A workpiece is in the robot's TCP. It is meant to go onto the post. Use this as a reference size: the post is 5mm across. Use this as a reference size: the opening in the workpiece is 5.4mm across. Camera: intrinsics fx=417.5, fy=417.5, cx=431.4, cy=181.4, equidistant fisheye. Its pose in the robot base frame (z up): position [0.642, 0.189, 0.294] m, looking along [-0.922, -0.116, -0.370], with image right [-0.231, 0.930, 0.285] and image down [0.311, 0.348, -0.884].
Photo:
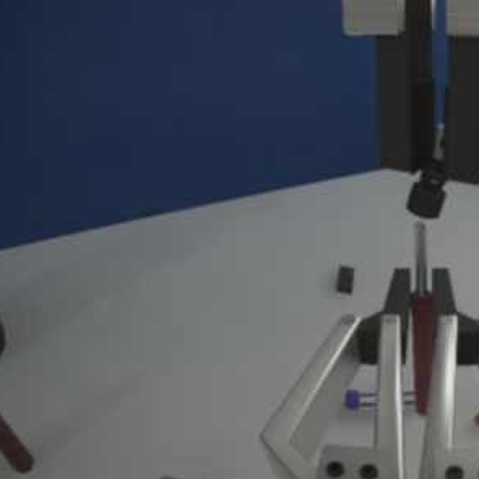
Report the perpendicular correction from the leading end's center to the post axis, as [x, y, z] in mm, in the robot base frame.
[1.6, -0.4, -0.3]
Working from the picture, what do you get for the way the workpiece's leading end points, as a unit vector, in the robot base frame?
[0.07, 0.00, -1.00]
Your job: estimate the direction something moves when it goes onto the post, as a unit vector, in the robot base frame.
[-0.09, 0.27, -0.96]
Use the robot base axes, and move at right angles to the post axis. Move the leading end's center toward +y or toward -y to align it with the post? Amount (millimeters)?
0 mm
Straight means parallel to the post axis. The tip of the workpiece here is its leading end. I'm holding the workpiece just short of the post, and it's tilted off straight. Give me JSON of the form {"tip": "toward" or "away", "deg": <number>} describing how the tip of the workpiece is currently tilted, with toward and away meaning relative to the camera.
{"tip": "toward", "deg": 5}
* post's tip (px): (420, 222)
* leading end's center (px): (422, 211)
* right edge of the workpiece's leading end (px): (439, 216)
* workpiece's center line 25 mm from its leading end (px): (441, 154)
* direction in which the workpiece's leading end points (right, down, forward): [-0.30, 0.91, 0.30]
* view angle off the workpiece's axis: 68°
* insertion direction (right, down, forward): [0.00, 0.91, 0.40]
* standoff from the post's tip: 5 mm
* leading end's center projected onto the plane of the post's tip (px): (422, 221)
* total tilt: 18°
